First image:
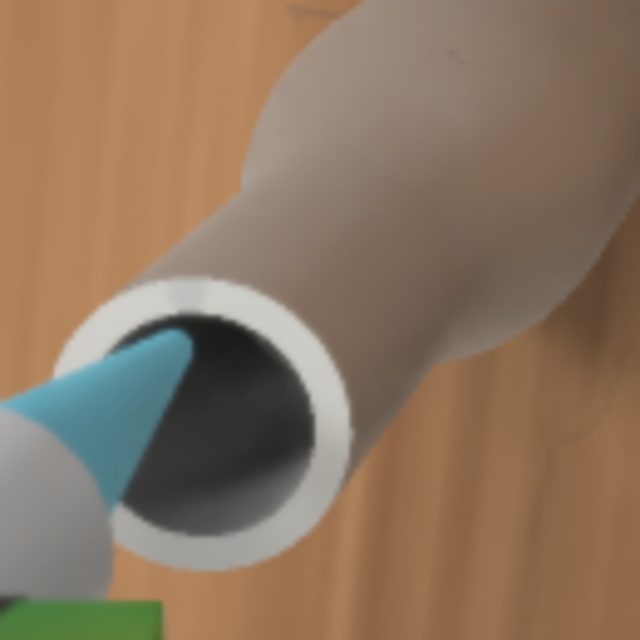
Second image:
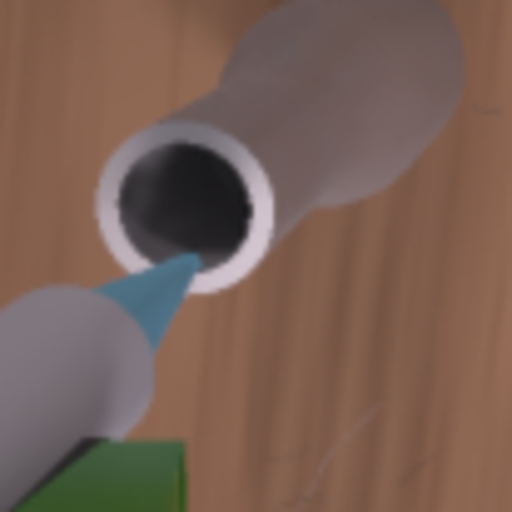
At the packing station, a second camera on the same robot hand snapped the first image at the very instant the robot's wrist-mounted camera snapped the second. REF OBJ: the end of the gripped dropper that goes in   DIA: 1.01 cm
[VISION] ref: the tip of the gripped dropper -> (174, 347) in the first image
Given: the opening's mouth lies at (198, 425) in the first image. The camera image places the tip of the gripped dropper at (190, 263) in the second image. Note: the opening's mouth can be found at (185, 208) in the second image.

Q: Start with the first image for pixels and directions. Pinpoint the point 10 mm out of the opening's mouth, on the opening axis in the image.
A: (150, 476)
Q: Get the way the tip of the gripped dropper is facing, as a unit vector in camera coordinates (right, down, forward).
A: [0.00, -0.21, 0.98]
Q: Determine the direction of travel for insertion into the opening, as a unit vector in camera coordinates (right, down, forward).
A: [0.00, -0.21, 0.98]
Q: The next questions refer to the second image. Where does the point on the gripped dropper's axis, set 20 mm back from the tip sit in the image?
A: (128, 317)
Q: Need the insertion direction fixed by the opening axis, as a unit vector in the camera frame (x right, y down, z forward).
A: [0.00, -0.21, 0.98]
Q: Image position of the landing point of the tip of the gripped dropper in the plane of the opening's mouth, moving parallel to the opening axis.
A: (194, 259)
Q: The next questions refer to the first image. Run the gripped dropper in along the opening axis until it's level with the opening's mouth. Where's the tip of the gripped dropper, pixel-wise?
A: (182, 339)
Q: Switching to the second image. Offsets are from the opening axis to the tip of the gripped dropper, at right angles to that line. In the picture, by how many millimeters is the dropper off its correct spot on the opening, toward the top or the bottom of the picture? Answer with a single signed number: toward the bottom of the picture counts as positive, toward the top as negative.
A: +4.9 mm
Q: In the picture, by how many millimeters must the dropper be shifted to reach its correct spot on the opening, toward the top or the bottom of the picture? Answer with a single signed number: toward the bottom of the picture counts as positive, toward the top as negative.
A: -4.9 mm
